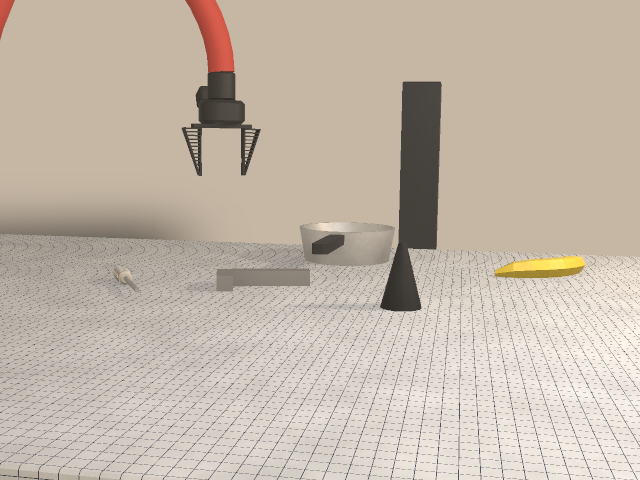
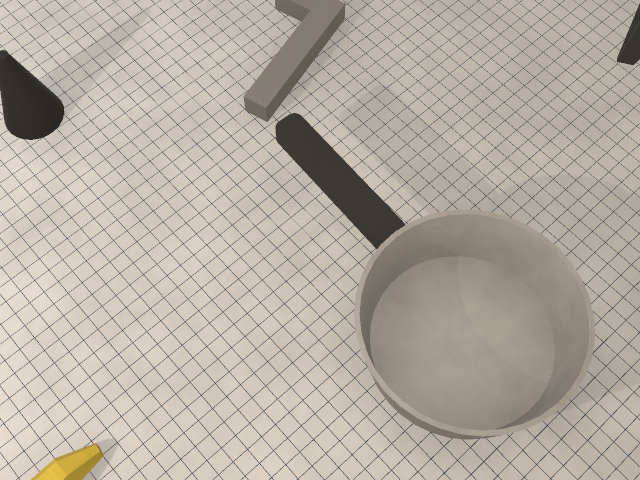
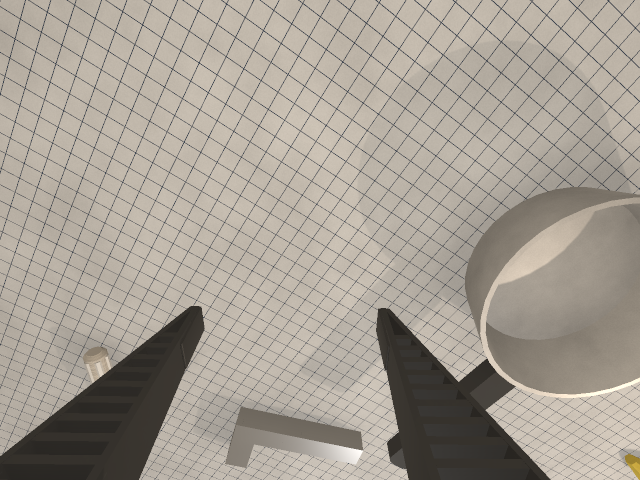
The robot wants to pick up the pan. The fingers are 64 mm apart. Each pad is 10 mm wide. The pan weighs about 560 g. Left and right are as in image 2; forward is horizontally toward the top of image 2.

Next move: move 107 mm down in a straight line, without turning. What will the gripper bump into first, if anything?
Nothing
